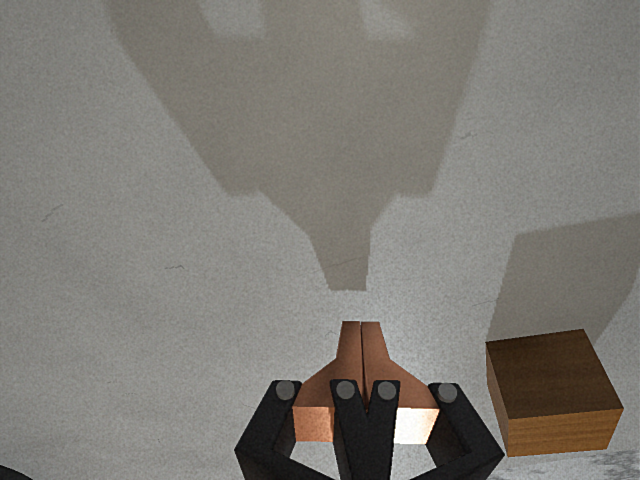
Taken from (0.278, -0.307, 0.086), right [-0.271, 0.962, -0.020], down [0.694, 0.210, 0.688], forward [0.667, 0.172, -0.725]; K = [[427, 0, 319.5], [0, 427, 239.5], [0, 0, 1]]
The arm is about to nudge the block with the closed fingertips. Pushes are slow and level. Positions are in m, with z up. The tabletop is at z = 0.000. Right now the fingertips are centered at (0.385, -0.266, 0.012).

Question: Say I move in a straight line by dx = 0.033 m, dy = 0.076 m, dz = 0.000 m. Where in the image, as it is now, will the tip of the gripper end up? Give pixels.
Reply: (513, 419)

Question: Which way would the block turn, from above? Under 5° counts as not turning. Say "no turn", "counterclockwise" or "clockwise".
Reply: counterclockwise
